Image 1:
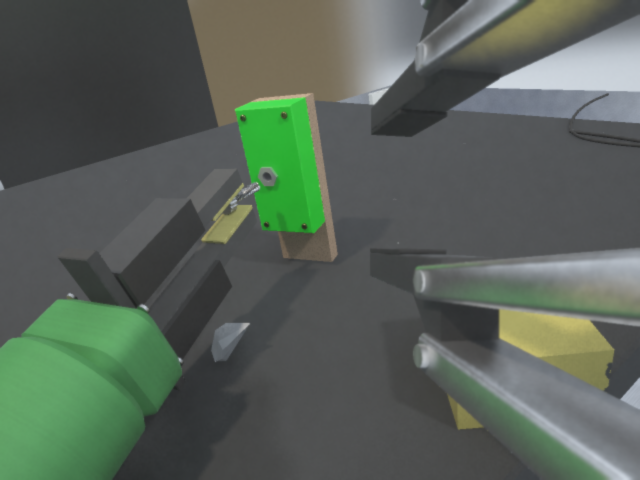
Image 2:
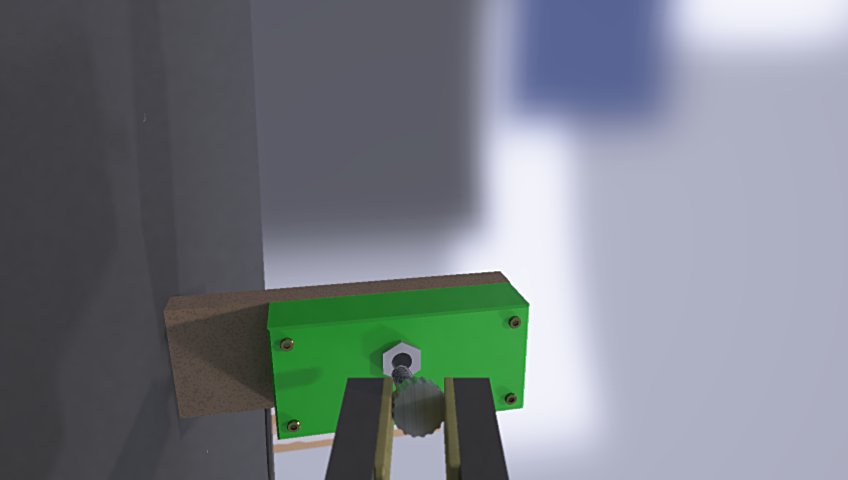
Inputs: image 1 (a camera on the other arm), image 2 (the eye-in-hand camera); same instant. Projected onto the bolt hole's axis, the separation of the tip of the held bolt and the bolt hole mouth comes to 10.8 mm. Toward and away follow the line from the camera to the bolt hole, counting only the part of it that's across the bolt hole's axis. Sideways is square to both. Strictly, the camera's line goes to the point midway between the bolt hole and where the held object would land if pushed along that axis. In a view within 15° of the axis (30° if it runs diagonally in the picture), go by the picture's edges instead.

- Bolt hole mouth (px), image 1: (267,177)
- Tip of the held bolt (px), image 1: (256,186)
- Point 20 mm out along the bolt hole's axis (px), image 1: (251,188)
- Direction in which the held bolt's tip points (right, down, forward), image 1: [0.61, -0.43, 0.67]
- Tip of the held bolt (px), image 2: (400,374)
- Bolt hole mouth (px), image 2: (401,361)
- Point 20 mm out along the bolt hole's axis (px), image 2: (413,396)
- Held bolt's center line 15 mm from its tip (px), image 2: (410,391)
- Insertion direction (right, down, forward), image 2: [-0.21, -0.30, 0.93]
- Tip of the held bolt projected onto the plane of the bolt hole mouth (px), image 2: (395,357)
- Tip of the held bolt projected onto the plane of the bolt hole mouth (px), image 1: (265,180)
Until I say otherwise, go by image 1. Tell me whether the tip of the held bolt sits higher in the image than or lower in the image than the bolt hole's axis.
Lower
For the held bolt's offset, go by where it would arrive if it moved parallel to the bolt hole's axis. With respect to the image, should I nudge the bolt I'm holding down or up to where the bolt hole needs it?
up
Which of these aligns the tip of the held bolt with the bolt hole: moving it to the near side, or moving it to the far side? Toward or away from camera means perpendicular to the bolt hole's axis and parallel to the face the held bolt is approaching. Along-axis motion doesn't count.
Near side
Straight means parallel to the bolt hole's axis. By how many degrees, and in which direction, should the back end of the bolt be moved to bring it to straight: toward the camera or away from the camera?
11°, toward the camera
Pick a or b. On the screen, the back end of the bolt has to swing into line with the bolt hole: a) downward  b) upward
a
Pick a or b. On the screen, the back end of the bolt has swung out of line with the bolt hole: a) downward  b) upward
b
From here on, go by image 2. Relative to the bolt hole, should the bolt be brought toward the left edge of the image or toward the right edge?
It should be brought toward the right edge.
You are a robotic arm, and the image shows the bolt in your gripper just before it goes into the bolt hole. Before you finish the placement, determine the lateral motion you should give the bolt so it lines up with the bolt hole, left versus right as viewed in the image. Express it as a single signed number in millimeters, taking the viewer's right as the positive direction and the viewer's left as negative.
+1.6 mm
